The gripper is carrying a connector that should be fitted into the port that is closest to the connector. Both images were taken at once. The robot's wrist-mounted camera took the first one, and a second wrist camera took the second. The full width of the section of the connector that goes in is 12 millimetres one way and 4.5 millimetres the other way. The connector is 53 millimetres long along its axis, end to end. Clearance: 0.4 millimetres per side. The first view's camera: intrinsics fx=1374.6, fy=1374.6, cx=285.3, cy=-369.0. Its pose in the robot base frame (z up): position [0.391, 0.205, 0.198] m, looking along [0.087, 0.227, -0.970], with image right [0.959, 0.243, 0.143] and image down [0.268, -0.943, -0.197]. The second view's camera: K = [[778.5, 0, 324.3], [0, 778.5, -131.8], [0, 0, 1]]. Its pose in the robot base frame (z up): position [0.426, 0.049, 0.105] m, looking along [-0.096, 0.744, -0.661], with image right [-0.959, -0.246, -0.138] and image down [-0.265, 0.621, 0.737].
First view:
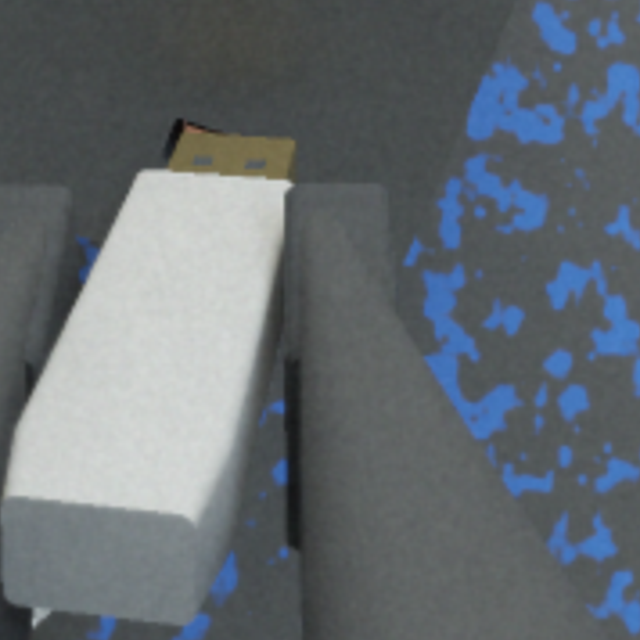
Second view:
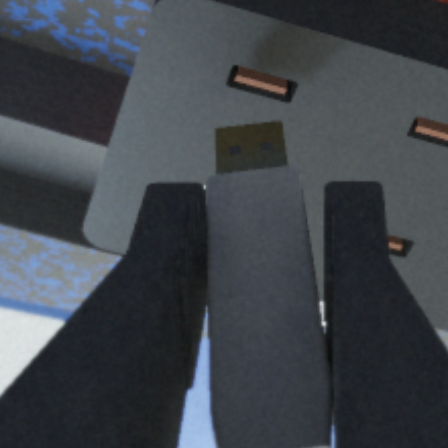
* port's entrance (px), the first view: [223, 155]
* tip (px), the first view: [239, 155]
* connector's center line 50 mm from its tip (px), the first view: [108, 528]
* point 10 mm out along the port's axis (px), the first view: [219, 212]
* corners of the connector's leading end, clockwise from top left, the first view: [182, 130], [297, 138], [297, 179], [182, 171]
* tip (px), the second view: [249, 132]
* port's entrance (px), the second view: [262, 84]
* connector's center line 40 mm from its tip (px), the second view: [268, 362]
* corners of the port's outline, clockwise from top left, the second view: [233, 64], [299, 82], [290, 103], [224, 85]
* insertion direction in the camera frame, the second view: [0.00, -0.42, 0.91]
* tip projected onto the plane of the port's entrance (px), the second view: [252, 104]
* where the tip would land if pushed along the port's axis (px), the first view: [241, 116]
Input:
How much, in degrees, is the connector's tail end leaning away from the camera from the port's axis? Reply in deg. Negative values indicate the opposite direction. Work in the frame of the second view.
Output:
+3.3
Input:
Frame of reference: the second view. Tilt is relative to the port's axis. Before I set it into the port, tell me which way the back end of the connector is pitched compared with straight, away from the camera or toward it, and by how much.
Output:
Away from the camera by 3.3°
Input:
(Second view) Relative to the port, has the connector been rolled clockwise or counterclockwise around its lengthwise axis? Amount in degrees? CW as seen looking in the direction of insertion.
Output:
counterclockwise, 20.2°
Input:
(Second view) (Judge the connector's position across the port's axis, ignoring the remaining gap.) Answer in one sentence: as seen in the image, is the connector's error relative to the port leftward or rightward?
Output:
Its error is leftward.
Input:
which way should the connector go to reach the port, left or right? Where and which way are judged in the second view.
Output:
right
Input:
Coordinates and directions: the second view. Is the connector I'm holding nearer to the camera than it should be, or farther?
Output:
It's farther than it should be.
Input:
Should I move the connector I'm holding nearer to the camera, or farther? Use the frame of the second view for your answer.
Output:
I should move it nearer.
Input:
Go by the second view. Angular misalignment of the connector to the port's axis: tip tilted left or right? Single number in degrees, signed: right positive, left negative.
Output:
-8.8
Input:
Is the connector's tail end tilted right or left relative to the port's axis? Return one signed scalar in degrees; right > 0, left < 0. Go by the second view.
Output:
+8.8
